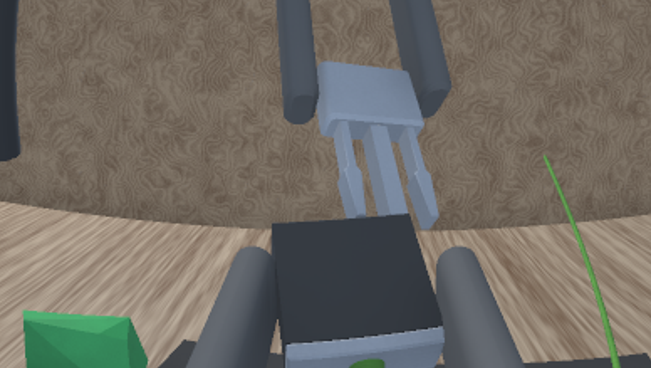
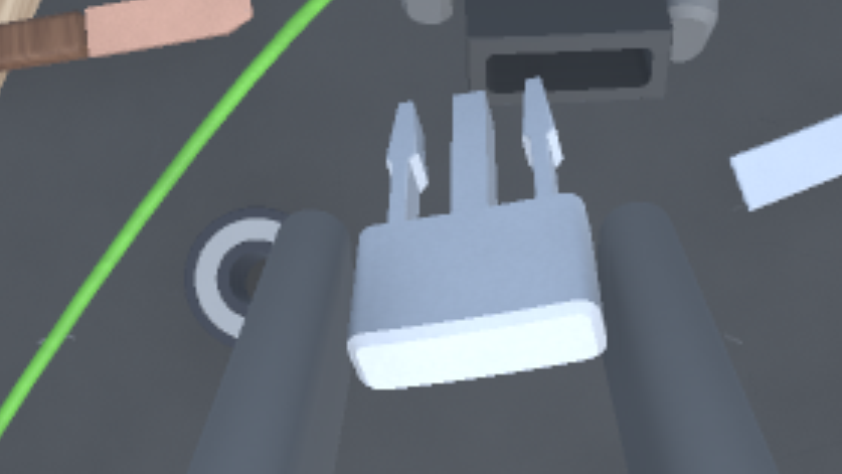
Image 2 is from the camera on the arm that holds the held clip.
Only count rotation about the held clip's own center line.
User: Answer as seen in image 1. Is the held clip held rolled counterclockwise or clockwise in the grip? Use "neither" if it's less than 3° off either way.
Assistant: Clockwise
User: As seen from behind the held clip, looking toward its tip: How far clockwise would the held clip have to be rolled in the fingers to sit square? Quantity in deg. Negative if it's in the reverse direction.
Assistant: 12
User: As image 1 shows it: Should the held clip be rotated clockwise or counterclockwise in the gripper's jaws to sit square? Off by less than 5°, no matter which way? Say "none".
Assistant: Counterclockwise
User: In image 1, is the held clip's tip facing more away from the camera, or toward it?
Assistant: Toward
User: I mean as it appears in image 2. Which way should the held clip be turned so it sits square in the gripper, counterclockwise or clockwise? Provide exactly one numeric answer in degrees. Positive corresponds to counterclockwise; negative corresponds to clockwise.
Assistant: -12
